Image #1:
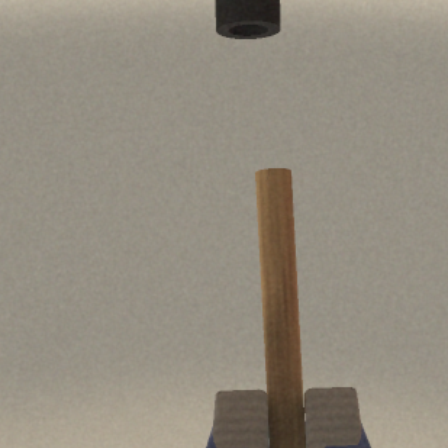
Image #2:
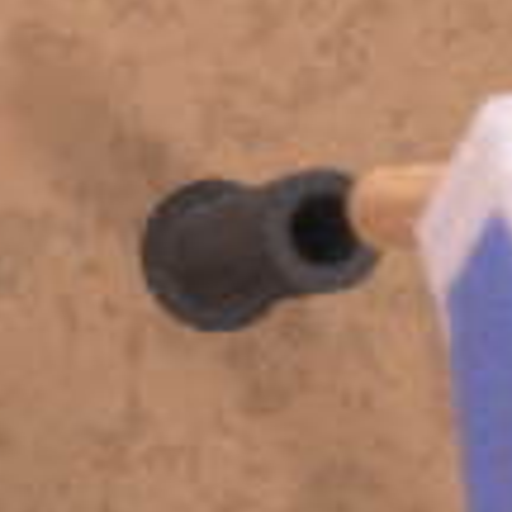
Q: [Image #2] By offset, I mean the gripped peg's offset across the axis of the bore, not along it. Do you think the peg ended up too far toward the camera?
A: Yes
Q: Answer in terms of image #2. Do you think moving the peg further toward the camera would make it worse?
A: Yes
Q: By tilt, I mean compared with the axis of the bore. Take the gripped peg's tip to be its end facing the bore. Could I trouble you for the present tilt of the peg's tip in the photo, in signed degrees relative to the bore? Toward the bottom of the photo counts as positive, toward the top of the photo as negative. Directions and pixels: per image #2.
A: -4°
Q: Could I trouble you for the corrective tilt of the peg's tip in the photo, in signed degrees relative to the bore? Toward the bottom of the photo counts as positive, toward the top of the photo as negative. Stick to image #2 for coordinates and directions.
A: +4°
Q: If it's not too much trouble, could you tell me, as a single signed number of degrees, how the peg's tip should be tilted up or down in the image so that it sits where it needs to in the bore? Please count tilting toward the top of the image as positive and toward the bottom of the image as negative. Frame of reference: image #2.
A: -4°
